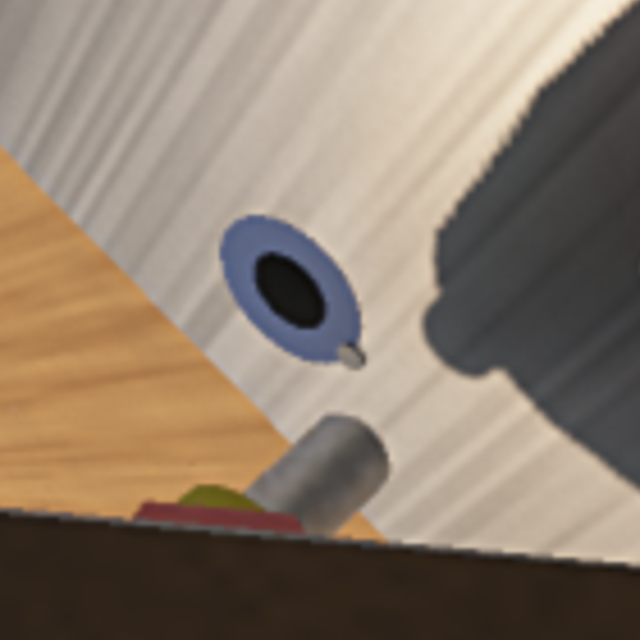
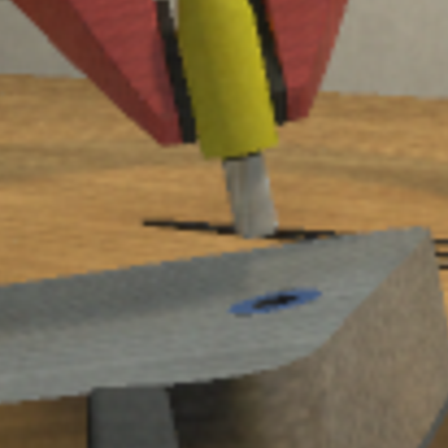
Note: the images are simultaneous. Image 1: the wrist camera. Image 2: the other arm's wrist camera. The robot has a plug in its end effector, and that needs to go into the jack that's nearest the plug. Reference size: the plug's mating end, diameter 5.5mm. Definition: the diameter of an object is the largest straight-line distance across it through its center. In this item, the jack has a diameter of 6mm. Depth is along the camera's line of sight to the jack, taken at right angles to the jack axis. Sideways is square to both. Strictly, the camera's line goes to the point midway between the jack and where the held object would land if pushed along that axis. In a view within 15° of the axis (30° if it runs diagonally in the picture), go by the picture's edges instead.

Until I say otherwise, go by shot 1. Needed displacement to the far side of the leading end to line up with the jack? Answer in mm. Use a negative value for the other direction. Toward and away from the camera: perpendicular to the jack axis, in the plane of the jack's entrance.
4
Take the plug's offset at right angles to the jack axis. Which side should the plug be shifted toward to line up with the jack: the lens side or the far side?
the far side
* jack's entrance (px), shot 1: (289, 290)
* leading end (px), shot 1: (361, 442)
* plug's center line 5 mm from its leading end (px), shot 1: (311, 491)
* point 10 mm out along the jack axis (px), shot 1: (190, 379)
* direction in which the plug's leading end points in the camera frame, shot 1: [0.66, -0.57, 0.49]
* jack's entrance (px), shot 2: (274, 301)
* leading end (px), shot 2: (258, 235)
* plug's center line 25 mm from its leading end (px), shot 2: (218, 42)
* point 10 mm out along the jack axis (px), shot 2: (259, 221)
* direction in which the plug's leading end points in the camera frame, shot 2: [0.20, 0.97, 0.11]
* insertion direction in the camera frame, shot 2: [0.20, 0.98, 0.10]
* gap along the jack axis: 7 mm
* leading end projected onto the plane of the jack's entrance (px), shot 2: (268, 287)
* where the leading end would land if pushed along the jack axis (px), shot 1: (427, 377)
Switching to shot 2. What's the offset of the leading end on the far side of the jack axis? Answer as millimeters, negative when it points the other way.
11
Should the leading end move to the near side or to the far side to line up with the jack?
near side
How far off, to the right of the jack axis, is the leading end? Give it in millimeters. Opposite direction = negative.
0
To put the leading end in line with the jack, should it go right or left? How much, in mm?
0 mm
